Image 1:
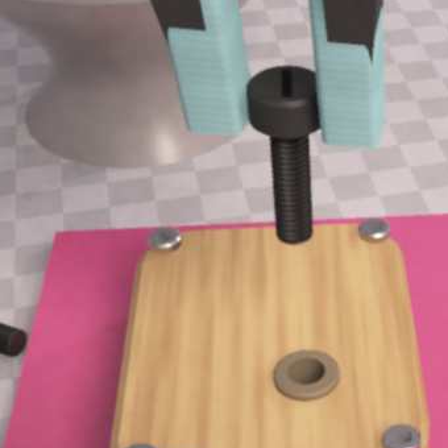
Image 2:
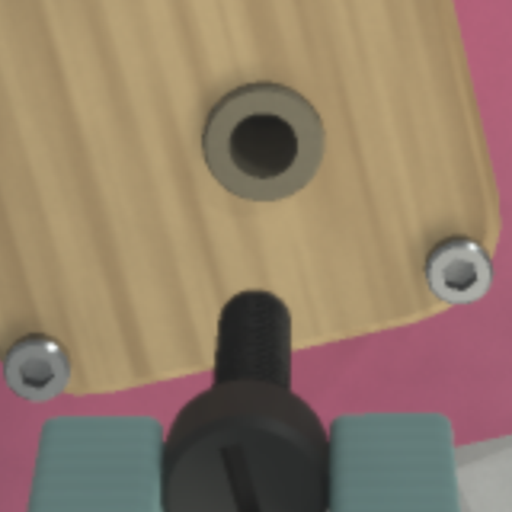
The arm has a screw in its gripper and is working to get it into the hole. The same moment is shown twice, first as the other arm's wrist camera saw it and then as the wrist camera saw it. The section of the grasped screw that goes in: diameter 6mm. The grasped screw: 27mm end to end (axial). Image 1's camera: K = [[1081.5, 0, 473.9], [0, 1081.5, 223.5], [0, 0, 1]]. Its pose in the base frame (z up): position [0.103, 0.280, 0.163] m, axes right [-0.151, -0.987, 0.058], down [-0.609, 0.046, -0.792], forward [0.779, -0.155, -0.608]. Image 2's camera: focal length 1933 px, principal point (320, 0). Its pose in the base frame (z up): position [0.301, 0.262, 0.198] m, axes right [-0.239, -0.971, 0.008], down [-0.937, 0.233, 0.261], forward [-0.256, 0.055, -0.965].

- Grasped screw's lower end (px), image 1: (294, 234)
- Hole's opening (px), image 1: (306, 371)
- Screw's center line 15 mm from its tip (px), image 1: (290, 155)
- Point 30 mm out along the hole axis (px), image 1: (299, 239)
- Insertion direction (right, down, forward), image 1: [-0.06, 0.79, 0.61]
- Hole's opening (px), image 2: (263, 145)
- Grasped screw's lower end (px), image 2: (255, 321)
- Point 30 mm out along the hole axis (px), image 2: (255, 269)
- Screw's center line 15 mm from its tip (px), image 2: (249, 409)
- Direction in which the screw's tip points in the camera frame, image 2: [-0.01, -0.26, 0.97]
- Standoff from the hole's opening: 33.5 mm
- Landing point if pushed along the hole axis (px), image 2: (263, 175)
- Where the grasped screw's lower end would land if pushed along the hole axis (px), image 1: (302, 383)
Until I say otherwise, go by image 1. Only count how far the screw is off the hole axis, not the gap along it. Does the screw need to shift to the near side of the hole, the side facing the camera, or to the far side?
far
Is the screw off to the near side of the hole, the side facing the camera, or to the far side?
near
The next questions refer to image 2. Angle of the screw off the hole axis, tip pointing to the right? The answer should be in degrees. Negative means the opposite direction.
0.0
